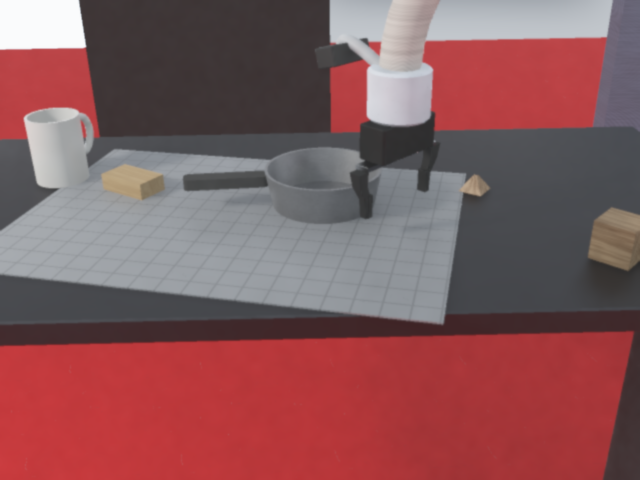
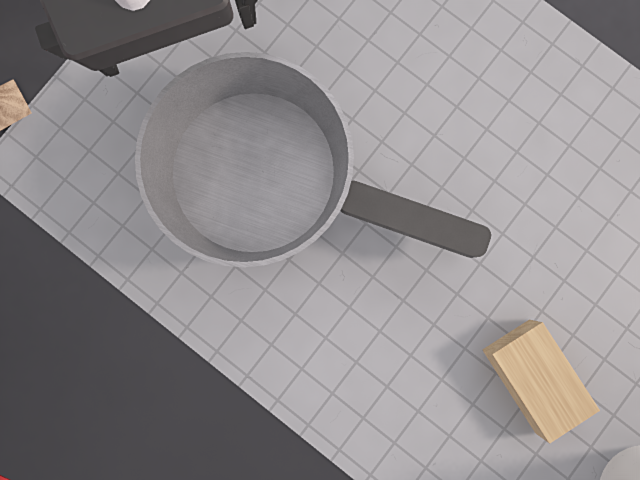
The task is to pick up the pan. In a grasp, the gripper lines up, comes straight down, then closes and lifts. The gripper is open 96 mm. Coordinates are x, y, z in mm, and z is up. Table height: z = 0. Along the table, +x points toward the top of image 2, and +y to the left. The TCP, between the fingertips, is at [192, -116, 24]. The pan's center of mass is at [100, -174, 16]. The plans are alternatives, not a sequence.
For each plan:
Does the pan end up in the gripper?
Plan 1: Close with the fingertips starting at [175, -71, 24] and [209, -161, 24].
No.
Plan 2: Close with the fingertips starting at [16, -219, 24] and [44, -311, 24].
No.
